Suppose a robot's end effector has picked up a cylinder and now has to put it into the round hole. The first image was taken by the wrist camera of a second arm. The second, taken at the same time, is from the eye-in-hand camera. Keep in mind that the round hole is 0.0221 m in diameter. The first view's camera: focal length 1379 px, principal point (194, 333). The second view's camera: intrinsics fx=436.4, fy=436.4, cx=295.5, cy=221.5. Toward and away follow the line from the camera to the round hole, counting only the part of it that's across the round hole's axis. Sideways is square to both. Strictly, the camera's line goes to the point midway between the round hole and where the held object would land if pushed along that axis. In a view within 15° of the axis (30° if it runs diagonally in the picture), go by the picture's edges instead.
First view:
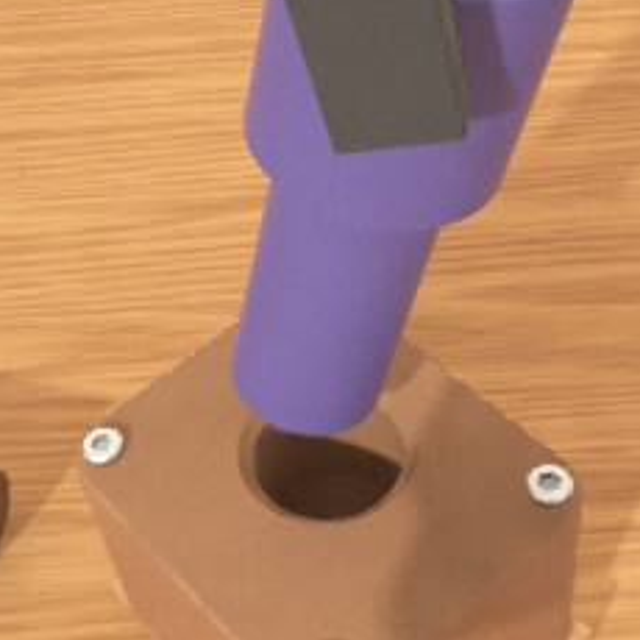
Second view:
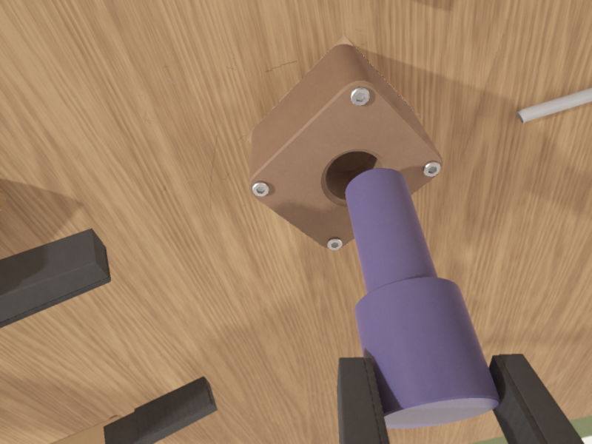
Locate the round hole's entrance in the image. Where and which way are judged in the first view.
(326, 446)
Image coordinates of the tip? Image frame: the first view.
(303, 382)
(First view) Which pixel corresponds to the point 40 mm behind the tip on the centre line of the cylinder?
(363, 176)
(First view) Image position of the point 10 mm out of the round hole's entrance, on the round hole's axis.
(320, 405)
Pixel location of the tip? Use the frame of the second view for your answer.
(374, 184)
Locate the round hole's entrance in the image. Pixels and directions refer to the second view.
(355, 179)
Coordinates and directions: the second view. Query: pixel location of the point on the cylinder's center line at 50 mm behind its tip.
(409, 314)
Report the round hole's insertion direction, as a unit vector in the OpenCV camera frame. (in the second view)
[-0.05, -0.62, 0.78]
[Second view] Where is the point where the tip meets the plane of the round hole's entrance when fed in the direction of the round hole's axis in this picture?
(370, 172)
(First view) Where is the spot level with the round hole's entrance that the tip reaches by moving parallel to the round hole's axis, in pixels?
(309, 416)
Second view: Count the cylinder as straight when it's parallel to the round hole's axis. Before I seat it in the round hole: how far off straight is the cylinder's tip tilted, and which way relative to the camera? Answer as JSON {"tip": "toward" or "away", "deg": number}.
{"tip": "toward", "deg": 15.8}
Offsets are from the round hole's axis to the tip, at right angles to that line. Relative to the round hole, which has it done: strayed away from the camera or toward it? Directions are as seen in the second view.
toward
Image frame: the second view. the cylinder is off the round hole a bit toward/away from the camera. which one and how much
toward, 1.0 mm
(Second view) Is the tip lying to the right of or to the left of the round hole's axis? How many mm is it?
right, 6.0 mm
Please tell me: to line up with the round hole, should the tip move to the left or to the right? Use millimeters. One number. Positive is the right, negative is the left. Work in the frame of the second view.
-6.0
